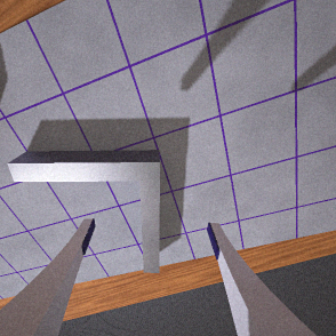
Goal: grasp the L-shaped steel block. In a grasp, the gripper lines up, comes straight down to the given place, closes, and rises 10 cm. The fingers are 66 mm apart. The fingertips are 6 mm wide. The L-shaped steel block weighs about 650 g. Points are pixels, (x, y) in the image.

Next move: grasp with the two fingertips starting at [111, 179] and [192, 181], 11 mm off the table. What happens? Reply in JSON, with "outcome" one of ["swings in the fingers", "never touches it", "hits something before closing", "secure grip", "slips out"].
{"outcome": "secure grip"}
